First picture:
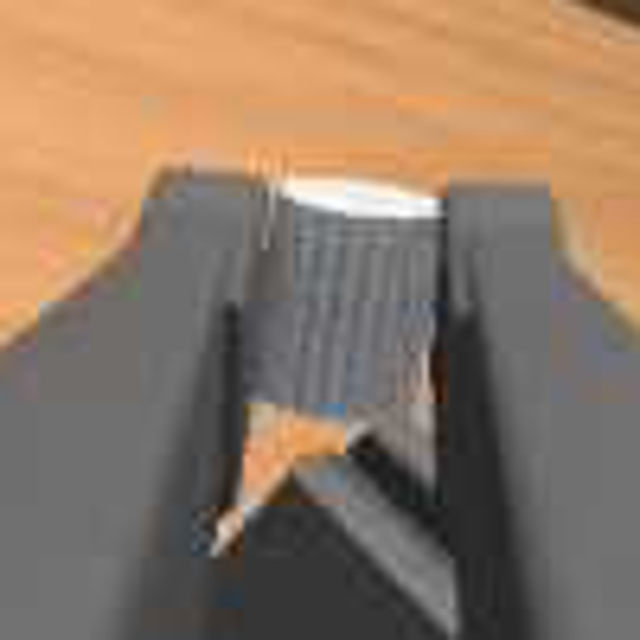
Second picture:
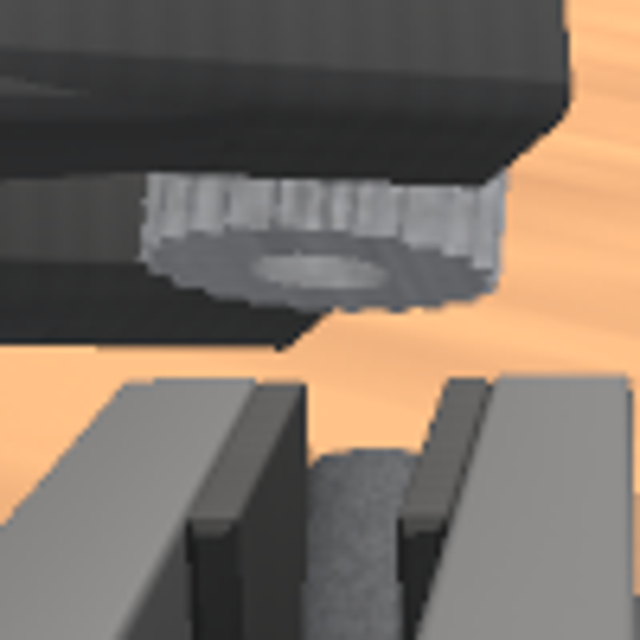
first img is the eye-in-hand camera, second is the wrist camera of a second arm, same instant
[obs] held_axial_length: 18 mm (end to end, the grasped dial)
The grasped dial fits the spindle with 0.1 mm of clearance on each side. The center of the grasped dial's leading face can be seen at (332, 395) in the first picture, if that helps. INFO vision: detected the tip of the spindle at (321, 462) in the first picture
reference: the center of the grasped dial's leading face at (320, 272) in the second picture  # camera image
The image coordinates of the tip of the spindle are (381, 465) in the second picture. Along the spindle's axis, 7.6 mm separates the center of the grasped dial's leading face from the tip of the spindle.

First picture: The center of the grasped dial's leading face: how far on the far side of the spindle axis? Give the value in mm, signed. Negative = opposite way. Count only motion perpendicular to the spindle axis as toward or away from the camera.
-3
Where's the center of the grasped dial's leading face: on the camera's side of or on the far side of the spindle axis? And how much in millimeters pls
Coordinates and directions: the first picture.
Camera's side, 3 mm
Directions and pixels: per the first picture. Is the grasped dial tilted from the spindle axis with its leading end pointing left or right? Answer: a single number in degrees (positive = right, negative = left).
-5.0
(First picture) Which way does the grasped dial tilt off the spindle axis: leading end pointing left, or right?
Left
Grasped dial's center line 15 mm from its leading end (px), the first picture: (356, 234)
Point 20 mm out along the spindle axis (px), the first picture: (332, 253)
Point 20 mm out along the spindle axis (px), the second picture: (401, 12)
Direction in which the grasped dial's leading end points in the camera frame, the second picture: [-0.04, 0.95, -0.32]
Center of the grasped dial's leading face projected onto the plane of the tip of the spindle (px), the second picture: (311, 453)
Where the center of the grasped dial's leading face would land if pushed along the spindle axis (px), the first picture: (328, 474)
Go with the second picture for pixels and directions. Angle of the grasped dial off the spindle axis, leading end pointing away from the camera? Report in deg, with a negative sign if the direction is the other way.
4.5
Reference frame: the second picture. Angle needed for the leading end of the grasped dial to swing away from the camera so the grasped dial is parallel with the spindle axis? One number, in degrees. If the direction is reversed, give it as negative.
-4.5
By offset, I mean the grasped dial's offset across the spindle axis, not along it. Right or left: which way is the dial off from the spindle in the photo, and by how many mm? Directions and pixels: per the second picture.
Left, 3 mm
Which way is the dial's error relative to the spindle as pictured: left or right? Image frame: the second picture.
Left
